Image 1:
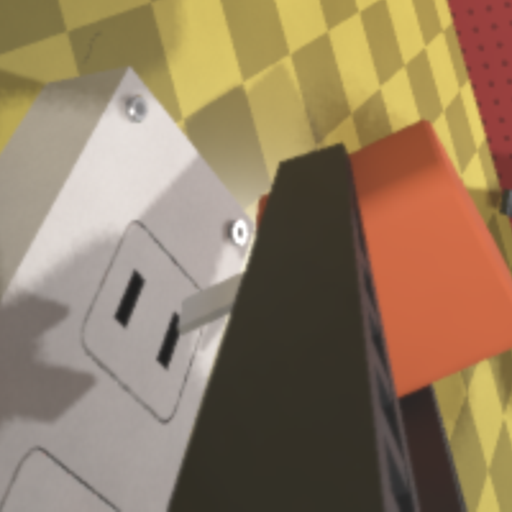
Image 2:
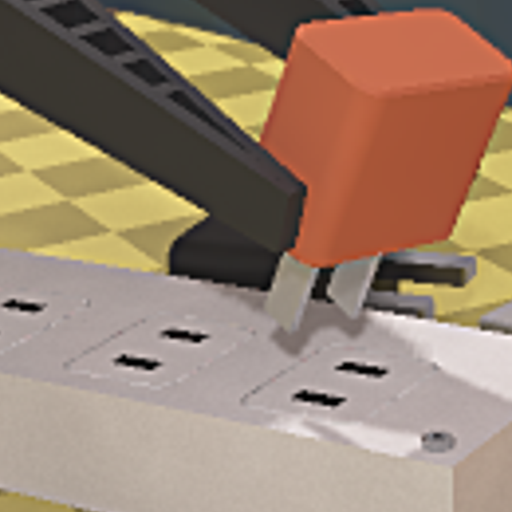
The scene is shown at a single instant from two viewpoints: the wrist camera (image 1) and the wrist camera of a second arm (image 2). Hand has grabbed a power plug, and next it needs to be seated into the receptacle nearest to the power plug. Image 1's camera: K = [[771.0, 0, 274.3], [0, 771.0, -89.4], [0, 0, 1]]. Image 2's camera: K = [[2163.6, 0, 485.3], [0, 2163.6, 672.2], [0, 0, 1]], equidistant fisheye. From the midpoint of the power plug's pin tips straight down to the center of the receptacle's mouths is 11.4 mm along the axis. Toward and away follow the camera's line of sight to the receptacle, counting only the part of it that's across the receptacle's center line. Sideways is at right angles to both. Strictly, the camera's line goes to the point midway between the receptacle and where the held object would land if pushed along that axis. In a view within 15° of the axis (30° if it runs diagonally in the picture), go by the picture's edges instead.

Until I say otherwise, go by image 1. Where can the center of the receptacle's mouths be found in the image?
(150, 319)
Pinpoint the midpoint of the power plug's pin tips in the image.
(200, 349)
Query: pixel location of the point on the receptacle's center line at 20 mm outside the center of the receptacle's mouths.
(250, 319)
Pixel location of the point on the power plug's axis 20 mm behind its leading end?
(313, 297)
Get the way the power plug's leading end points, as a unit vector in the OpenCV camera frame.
[-0.88, 0.46, 0.11]
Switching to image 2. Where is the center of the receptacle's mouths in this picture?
(340, 383)
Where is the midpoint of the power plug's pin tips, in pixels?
(310, 314)
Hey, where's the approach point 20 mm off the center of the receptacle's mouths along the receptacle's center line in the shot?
(334, 262)
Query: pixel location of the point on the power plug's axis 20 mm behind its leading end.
(349, 208)
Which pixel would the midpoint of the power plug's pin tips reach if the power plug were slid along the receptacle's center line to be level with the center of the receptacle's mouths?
(314, 382)
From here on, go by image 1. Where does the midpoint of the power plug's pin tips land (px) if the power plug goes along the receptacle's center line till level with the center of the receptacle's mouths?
(145, 348)
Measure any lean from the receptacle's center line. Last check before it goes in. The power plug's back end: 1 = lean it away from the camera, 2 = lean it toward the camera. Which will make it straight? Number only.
2
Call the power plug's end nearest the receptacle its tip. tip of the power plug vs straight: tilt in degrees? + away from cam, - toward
-12°
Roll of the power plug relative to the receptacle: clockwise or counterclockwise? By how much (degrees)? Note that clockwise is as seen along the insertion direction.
16 degrees clockwise
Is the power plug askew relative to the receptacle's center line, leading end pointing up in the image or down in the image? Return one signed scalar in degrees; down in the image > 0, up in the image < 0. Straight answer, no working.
21
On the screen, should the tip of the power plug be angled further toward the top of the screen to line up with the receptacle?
Yes
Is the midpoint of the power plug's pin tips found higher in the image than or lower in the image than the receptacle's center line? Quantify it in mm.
4.1 mm lower
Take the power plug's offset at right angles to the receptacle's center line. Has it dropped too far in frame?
Yes
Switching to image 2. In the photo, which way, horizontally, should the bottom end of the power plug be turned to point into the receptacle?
Right
